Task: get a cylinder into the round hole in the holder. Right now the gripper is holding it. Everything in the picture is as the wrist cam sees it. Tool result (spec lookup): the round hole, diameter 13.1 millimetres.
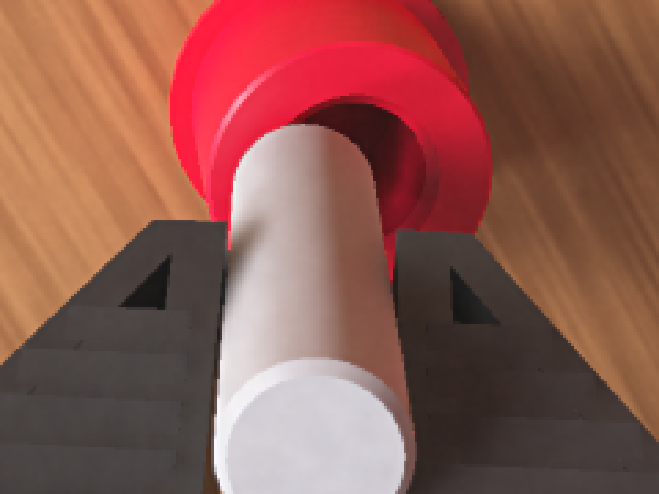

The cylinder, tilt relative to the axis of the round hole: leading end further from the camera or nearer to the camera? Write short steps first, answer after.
Leading end at (303, 189)
30 mm back along its center line: (310, 358)
If it were straight, that would be at (367, 381)
The difference has a component of 39.9 px nearer to the camera
At about 13.93 px/mm, that's 39.9 / 13.93 = 2.9 mm
Its back end leans asin(2.9 / 30) = 6° that way, so its leading end points further from the camera
So: further

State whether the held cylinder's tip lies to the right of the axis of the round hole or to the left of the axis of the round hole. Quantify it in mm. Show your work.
Leading end at (303, 189), round hole at (351, 180)
Gap along the axis ≈ 2.2 mm
Pushed straight in, it lands at (300, 178)
Its miss has a component of 47.5 px to the left
Scale that way ≈ 12.0 px/mm
Offset = 47.5 / 12.0 = 4.0 mm
So: left, 4.0 mm

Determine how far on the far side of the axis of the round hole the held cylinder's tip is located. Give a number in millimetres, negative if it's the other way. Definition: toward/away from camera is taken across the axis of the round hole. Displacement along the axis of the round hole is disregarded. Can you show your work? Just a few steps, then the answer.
Leading end at (303, 189), round hole at (351, 180)
Gap along the axis ≈ 2.2 mm
Pushed straight in, it lands at (300, 178)
Its miss has a component of 20.6 px nearer to the camera
Scale that way ≈ 11.06 px/mm
Offset = 20.6 / 11.06 = 1.9 mm
So: -1.9

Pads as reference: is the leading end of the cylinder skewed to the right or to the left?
left

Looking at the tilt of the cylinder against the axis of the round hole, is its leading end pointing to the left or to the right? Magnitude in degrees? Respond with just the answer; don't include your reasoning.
right, 6°

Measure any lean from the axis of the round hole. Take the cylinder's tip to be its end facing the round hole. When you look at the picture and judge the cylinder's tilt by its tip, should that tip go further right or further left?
The tip should go further left.
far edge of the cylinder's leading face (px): (323, 244)
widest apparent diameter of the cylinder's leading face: 124 px
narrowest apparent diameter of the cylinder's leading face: 117 px
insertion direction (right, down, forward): [-0.13, -0.21, 0.97]
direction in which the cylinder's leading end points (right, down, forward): [0.00, -0.15, 0.99]
